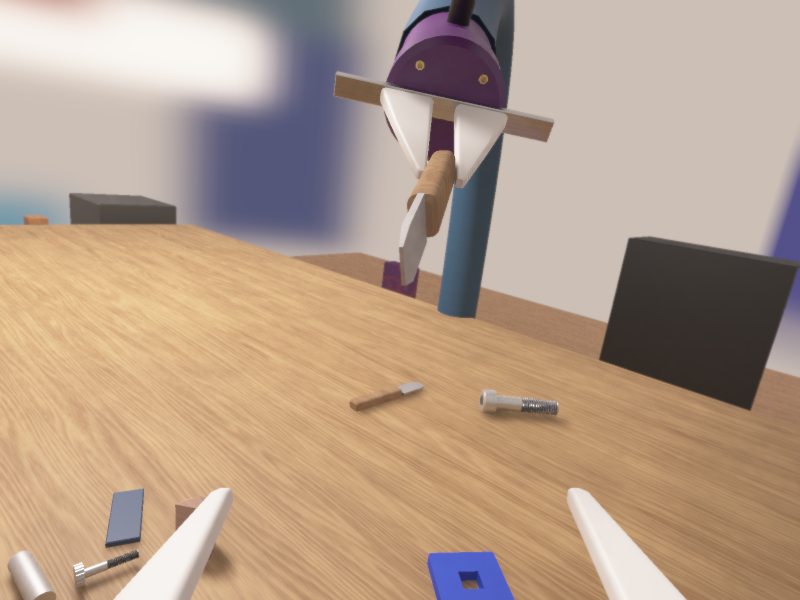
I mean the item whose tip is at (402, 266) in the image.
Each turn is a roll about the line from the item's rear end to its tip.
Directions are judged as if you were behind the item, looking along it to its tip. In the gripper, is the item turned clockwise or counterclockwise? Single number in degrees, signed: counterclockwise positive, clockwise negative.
-15

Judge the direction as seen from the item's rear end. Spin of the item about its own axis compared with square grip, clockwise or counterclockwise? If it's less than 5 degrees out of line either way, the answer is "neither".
Clockwise

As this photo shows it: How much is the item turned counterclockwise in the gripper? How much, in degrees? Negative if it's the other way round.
15
